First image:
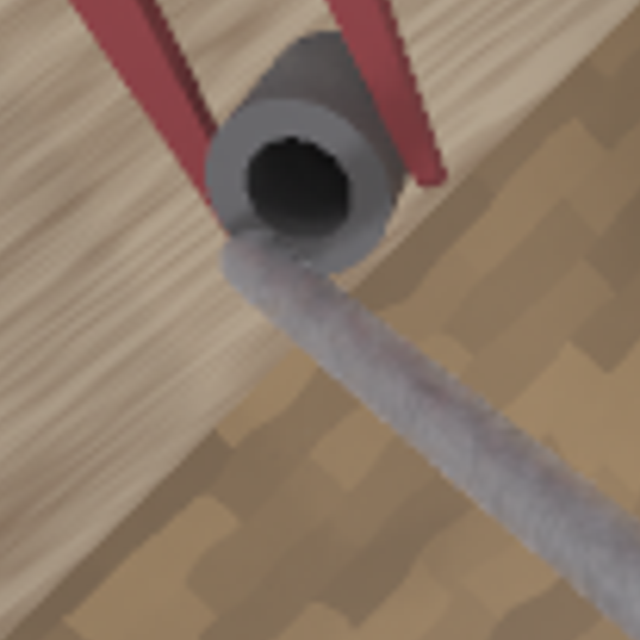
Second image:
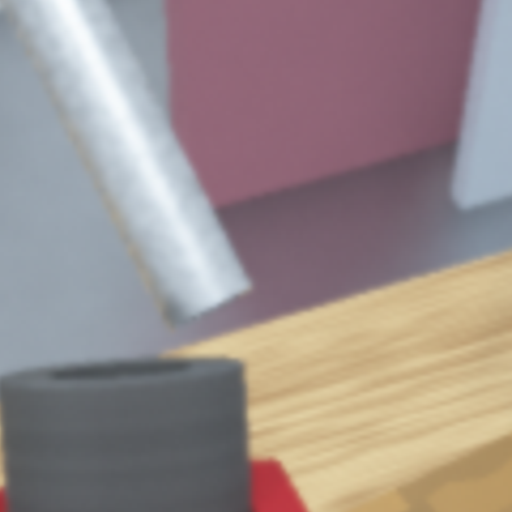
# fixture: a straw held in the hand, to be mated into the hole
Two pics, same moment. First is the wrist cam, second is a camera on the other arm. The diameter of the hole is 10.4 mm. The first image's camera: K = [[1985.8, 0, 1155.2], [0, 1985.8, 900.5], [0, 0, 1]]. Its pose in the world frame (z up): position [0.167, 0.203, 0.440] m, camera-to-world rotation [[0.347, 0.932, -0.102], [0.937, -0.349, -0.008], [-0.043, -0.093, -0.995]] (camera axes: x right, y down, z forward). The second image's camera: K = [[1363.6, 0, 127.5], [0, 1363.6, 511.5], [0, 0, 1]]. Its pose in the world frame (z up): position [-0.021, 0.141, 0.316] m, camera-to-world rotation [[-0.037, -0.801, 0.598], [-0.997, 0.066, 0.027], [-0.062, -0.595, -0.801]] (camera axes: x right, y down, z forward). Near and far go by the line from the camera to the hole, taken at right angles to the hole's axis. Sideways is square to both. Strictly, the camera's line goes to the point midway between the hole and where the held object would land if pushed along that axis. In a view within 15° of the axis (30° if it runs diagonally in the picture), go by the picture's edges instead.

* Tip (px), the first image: (255, 264)
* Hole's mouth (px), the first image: (299, 189)
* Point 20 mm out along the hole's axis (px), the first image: (267, 242)
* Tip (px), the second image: (210, 309)
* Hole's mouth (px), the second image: (119, 370)
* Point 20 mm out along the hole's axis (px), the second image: (99, 80)
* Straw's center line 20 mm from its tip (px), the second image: (85, 66)
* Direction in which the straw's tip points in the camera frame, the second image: [0.46, 0.89, 0.06]
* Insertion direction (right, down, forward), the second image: [0.07, 0.98, 0.21]
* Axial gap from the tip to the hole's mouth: 3.6 mm
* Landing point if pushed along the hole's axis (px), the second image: (213, 357)
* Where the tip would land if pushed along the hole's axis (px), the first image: (261, 254)

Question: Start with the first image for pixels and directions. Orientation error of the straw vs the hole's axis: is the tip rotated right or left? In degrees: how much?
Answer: Left, 19°

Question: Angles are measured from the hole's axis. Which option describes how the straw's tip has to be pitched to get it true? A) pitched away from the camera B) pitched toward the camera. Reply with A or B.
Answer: B

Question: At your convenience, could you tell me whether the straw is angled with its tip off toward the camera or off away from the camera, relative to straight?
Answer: Away

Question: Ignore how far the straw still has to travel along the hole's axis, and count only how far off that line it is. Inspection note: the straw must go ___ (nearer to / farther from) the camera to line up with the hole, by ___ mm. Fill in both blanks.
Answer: Nearer to, 8.3 mm

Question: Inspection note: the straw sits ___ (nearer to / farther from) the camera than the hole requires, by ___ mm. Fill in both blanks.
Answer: Farther from, 8.3 mm

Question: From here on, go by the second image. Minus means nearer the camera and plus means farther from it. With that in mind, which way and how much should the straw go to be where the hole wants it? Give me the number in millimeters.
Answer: -4.6 mm

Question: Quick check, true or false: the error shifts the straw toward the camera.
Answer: False

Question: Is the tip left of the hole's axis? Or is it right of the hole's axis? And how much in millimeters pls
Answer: Right, 6.9 mm

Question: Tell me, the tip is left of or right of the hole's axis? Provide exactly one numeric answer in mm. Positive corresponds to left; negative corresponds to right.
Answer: -6.9
